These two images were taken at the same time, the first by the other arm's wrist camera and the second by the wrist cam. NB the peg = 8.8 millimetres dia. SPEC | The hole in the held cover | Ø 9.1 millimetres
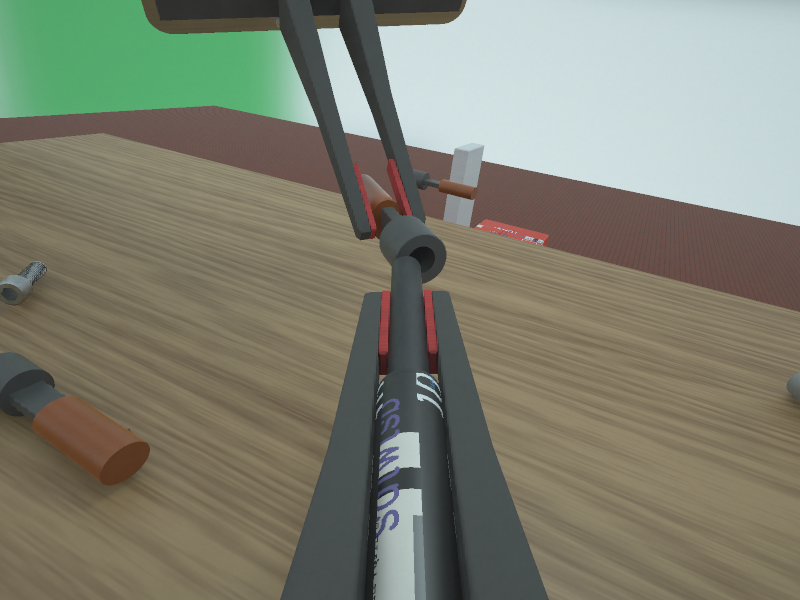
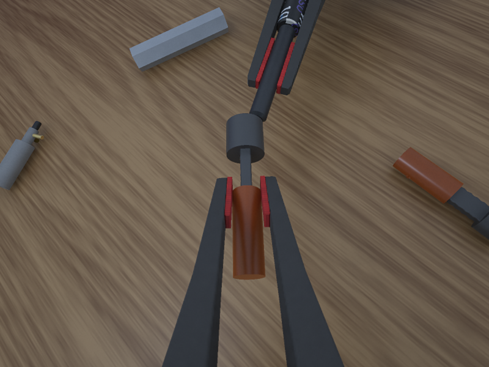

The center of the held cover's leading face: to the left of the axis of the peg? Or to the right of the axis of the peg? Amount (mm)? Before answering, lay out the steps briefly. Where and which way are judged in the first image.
Leading end at (421, 260), peg at (406, 267)
Gap along the axis ≈ 4.4 mm
Pushed straight on, it lands at (421, 266)
Its miss has a component of 15.7 px to the right
Scale that way ≈ 3.32 px/mm
Offset = 15.7 / 3.32 = 4.7 mm
Final answer: Right, 4.7 mm
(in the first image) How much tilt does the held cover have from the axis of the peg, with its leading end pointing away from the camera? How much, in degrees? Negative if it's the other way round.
3
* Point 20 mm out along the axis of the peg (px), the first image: (405, 242)
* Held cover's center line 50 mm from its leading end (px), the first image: (375, 207)
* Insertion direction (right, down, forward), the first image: [0.00, 0.49, -0.87]
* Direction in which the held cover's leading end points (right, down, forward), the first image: [0.32, 0.48, -0.82]
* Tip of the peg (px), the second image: (256, 119)
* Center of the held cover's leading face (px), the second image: (244, 124)
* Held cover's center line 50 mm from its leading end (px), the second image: (247, 227)
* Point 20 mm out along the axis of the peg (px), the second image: (244, 155)
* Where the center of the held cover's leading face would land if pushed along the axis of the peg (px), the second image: (247, 116)
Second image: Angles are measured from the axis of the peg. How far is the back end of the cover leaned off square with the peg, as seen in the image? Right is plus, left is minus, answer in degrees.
18°
